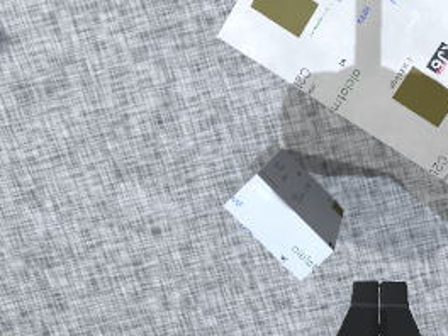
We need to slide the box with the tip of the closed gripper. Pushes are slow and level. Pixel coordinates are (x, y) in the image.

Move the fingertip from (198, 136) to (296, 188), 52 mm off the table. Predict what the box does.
It slides, and turns clockwise by about 35° (seen from above).
